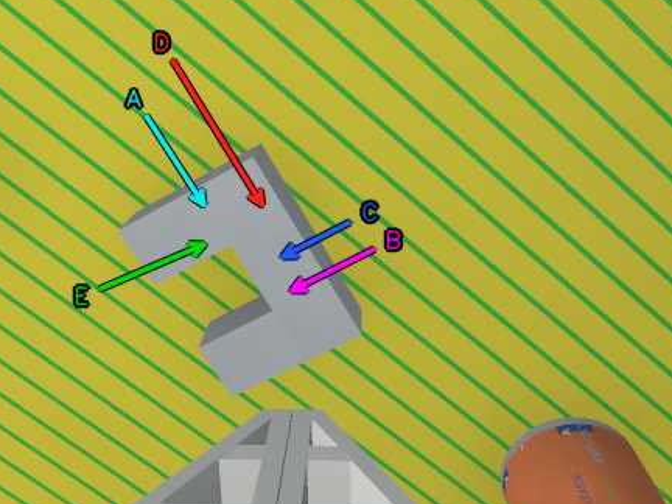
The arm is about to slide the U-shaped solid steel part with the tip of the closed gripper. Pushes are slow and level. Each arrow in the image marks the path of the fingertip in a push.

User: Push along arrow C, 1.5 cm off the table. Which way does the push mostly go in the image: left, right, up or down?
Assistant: left

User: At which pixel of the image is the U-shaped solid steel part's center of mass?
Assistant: (253, 268)

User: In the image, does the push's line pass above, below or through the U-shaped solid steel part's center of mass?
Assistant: Through it

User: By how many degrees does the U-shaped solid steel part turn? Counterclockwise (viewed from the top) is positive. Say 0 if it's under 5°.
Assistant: 0
